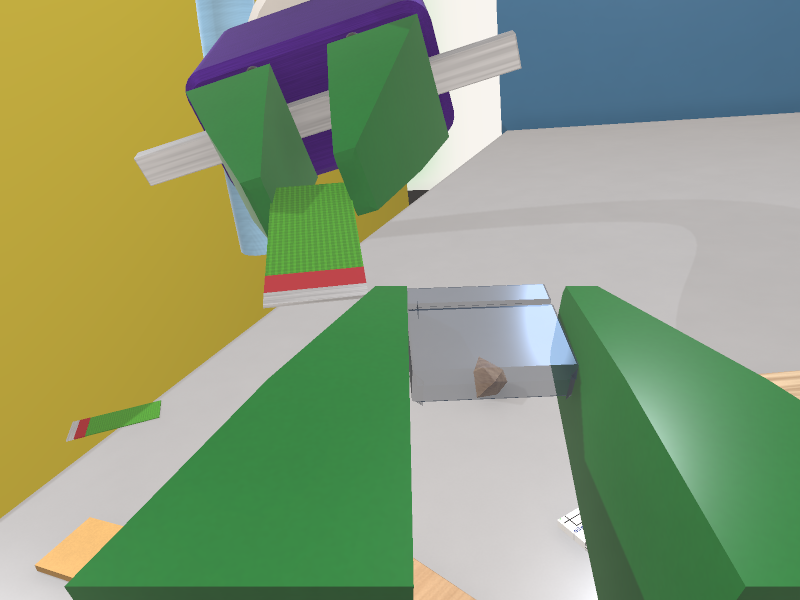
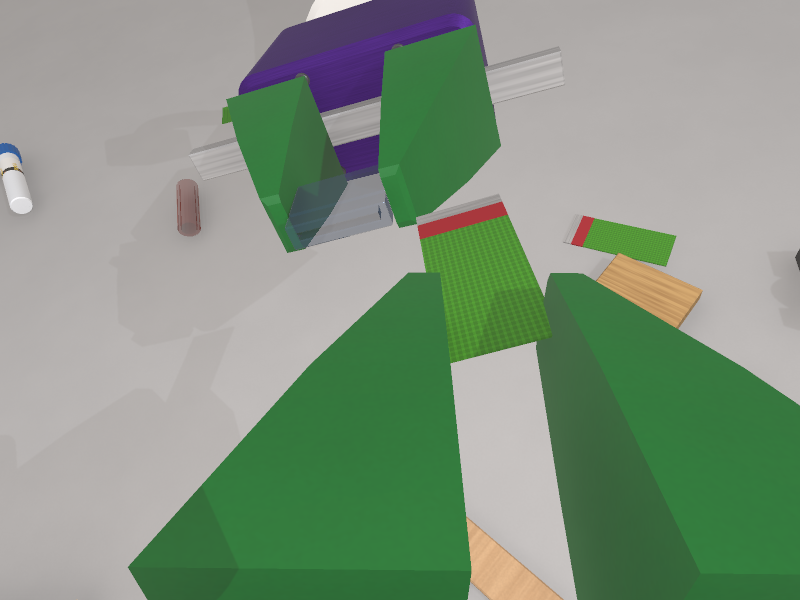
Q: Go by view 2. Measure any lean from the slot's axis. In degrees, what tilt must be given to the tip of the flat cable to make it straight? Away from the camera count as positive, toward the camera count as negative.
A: -1.5°
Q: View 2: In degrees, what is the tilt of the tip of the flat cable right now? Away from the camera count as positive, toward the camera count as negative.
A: +1.5°
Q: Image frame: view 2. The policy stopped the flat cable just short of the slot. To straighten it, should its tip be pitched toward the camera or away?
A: Its tip should be pitched toward the camera.
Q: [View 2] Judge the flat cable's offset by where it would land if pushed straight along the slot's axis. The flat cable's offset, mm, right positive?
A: 29.2 mm
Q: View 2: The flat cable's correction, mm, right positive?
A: -29.2 mm
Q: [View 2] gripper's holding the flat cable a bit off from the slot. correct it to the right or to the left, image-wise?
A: to the left
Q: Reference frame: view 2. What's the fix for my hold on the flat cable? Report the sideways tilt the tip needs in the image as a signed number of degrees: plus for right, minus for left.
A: 4.8°
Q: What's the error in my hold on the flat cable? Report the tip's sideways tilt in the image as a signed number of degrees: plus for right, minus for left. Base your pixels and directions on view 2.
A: -4.8°
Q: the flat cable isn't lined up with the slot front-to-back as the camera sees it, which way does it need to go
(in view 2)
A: back, away from the camera
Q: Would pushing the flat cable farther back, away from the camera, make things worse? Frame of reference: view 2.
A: No
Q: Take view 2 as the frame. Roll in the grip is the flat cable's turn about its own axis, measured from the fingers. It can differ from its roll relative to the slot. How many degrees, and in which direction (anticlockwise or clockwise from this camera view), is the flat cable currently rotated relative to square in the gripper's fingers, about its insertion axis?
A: 15.8°, anticlockwise
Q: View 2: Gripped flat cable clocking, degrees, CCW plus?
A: +15.8°
